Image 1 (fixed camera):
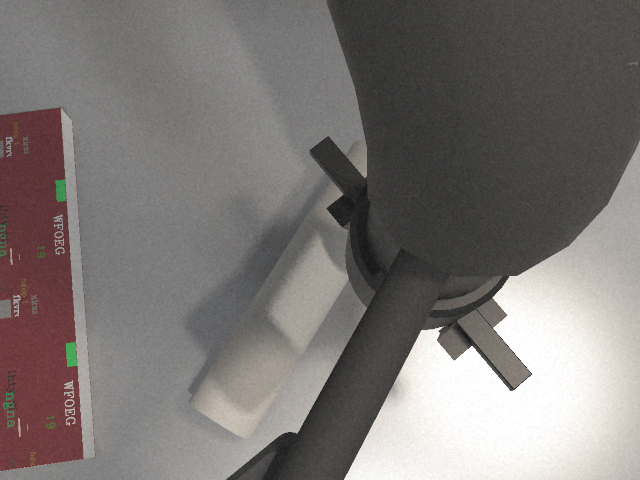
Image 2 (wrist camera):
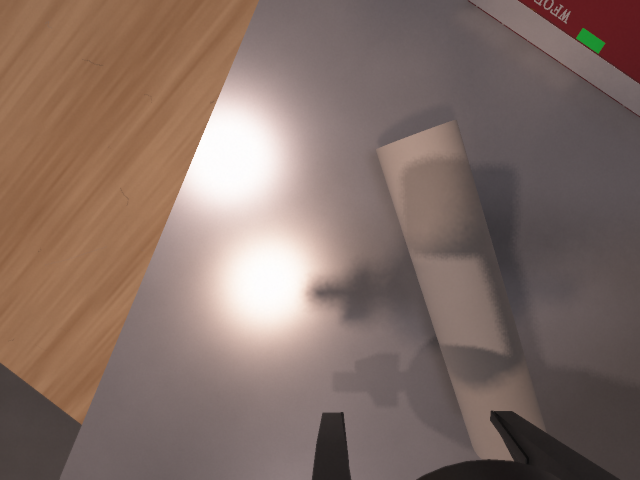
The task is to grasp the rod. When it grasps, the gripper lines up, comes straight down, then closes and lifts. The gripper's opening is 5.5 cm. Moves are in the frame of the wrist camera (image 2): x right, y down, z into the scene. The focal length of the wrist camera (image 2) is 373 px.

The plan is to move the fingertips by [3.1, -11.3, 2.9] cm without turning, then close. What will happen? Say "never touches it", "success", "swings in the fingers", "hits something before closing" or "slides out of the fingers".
hits something before closing

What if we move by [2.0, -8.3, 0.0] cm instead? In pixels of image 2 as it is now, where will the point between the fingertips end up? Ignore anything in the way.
[470, 193]

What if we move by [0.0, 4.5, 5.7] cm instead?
[388, 449]
